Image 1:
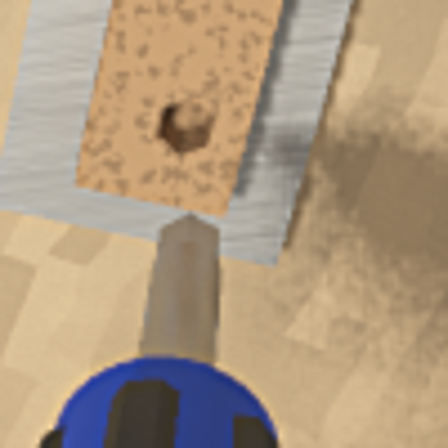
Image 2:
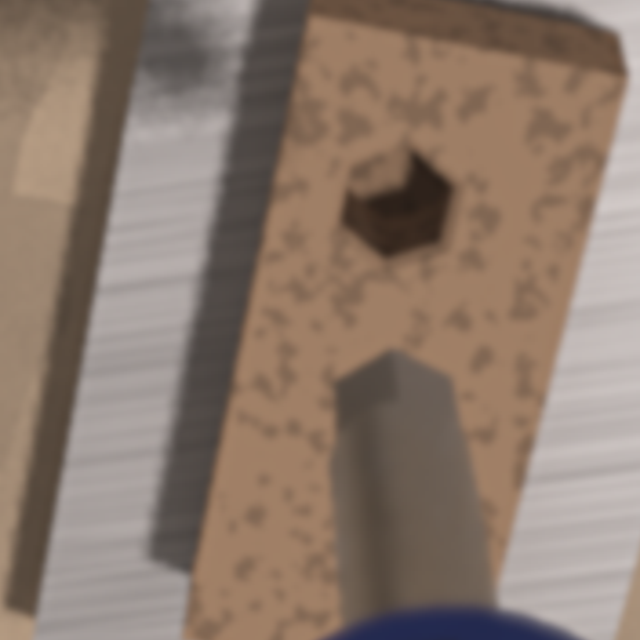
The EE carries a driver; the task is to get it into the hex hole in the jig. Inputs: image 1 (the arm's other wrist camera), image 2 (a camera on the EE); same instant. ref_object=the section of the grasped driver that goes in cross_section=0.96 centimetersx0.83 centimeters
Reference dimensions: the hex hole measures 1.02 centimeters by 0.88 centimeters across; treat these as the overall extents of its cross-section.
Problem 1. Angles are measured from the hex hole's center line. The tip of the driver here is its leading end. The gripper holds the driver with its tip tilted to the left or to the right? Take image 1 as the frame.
The tip is tilted to the right.

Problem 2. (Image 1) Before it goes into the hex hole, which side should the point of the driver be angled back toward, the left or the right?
It should be angled back toward the left.

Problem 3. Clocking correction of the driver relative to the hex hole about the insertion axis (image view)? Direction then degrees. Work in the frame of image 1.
CW 13 deg

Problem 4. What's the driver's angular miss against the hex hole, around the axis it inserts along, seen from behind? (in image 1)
13 degrees counterclockwise
